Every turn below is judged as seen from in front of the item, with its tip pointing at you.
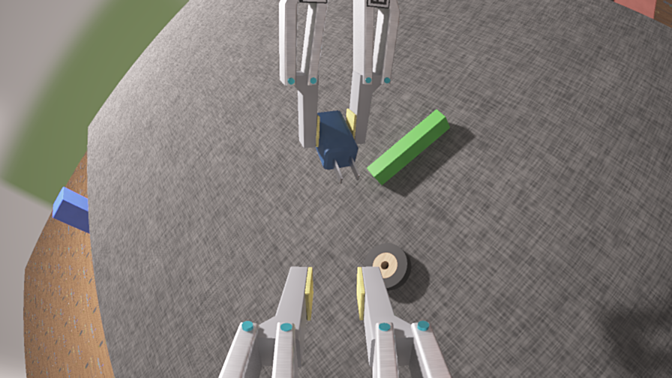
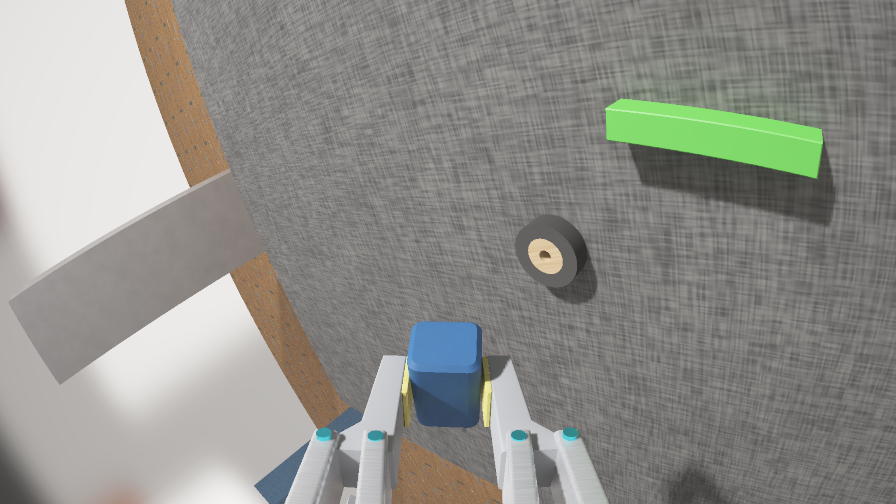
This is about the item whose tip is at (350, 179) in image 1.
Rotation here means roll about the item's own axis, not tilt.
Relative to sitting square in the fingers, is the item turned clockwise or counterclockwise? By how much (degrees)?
counterclockwise, 3.9°
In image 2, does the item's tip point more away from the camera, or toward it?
away
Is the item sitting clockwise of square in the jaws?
no
